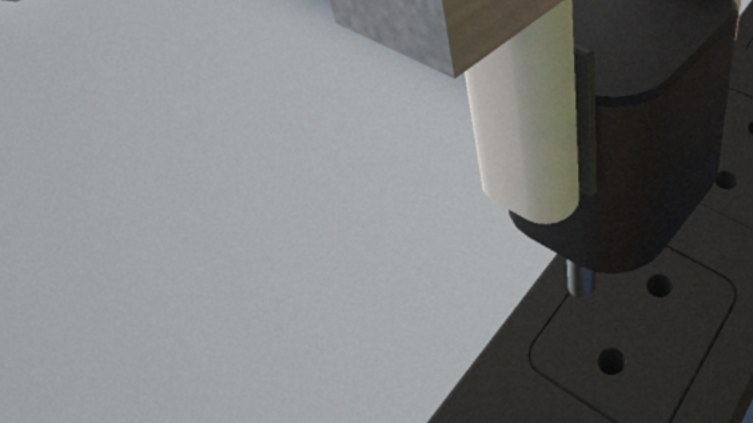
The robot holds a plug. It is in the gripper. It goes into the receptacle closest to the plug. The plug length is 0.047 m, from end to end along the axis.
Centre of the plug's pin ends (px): (615, 249)
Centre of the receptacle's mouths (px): (636, 322)
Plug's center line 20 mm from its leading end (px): (615, 164)
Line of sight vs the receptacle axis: 26°
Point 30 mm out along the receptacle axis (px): (643, 241)
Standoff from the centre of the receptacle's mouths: 31 mm
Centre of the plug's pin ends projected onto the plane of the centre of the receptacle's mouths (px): (612, 331)
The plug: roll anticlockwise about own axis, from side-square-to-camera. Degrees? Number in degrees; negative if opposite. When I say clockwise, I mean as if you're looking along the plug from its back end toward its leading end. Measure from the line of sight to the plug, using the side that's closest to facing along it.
-33
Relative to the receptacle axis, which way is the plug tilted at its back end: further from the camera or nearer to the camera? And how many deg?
8° further
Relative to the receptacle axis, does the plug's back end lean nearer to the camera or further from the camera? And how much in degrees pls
8° further
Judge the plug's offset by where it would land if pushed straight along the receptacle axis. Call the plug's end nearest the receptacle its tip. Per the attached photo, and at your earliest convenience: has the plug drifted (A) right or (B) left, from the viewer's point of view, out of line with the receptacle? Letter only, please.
B
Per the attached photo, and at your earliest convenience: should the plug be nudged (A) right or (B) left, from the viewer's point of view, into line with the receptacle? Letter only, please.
A
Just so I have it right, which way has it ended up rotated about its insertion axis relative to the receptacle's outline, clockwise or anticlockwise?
Clockwise
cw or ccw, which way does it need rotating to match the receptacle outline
ccw
